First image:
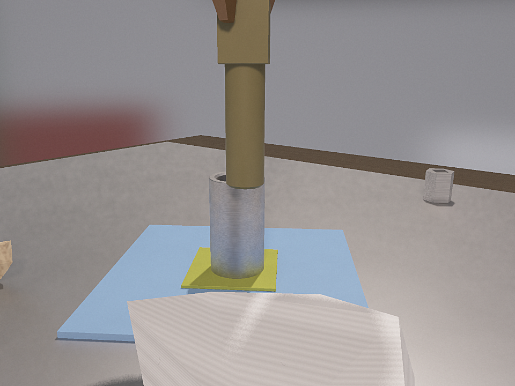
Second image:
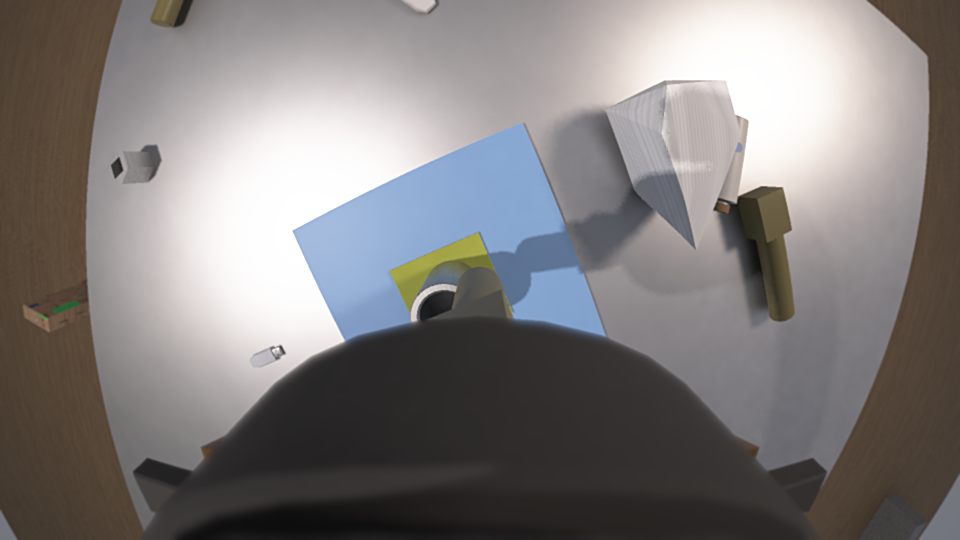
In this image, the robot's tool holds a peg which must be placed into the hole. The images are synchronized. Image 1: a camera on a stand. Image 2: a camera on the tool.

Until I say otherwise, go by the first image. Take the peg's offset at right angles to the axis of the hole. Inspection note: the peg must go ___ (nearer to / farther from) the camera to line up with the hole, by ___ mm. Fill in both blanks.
Farther from, 22.8 mm
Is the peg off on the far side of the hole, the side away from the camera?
No
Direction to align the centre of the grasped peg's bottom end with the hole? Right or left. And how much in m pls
0.0050 m left
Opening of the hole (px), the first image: (236, 176)
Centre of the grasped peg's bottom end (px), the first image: (245, 185)
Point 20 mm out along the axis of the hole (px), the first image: (236, 145)
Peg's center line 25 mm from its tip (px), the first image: (245, 143)
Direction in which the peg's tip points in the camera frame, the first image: [0.00, 0.96, 0.26]
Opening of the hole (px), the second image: (445, 317)
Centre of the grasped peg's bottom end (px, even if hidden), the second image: (479, 288)
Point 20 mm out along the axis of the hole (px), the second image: (441, 331)
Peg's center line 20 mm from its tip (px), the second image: (479, 299)
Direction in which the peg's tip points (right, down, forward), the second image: [0.00, -0.20, 0.98]
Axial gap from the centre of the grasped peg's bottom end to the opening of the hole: 0.0002 m
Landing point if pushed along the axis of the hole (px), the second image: (479, 288)
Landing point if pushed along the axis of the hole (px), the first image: (245, 185)
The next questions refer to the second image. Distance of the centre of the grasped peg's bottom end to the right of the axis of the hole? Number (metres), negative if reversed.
0.0150
